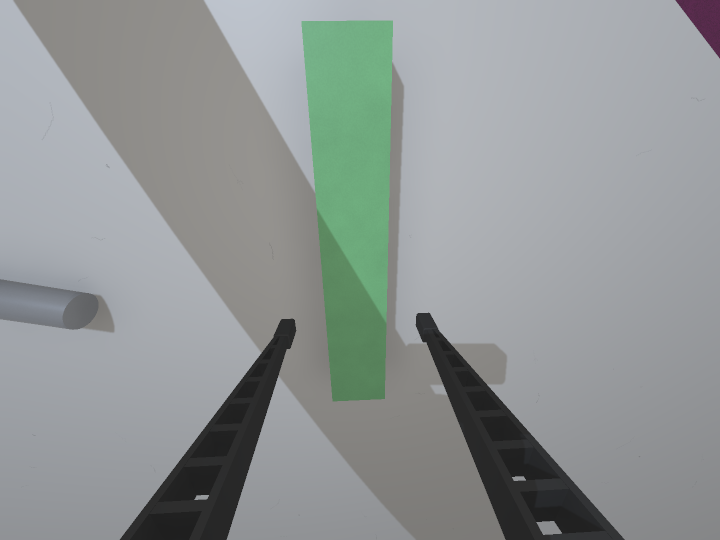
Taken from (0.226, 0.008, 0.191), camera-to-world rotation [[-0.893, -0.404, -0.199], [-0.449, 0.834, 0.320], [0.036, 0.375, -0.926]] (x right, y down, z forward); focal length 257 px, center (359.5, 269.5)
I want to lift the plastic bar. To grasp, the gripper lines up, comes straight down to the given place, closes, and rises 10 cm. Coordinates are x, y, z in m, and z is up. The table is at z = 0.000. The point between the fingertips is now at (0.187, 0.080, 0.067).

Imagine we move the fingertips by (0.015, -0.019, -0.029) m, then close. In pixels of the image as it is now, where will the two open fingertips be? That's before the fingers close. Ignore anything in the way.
(294, 266) and (400, 262)

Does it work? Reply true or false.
false

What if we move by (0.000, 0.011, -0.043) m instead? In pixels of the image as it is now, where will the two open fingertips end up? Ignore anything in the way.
(301, 302) and (394, 298)

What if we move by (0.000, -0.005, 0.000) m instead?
(299, 317) and (420, 312)
